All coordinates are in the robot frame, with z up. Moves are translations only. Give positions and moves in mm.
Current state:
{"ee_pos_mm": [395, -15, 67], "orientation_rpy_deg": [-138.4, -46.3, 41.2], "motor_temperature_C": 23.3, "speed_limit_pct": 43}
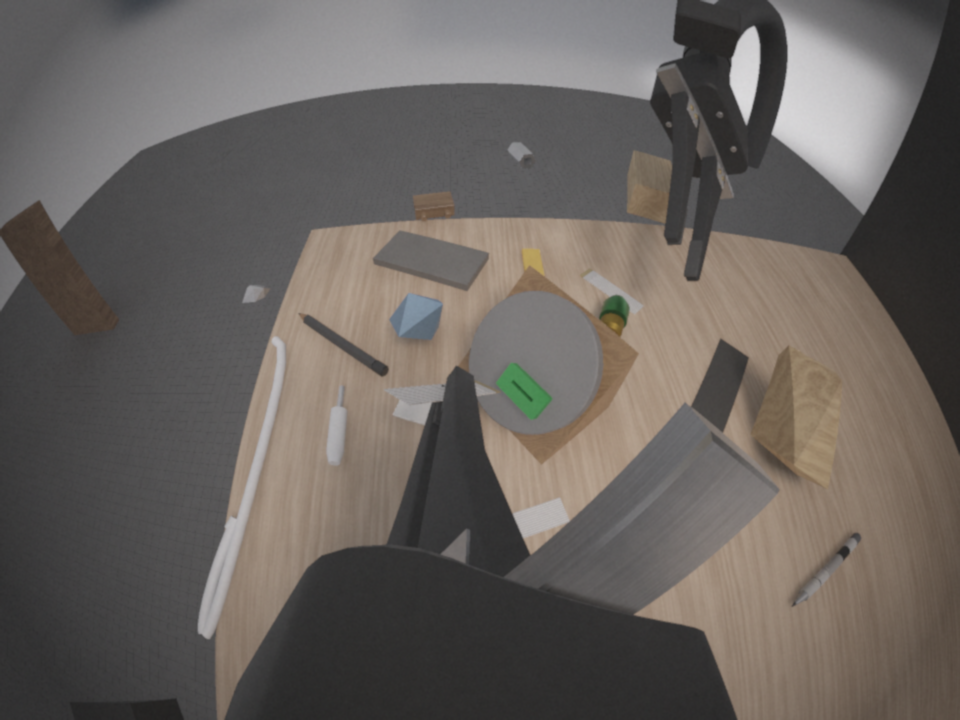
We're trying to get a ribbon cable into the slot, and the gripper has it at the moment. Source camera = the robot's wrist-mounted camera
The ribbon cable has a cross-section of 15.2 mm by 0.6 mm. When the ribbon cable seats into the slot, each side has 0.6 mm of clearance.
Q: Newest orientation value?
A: [-138.4, -46.3, 41.2]
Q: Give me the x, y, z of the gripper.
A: [395, -15, 67]
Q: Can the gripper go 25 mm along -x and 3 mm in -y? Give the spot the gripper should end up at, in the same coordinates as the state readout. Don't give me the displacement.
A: [370, -18, 67]
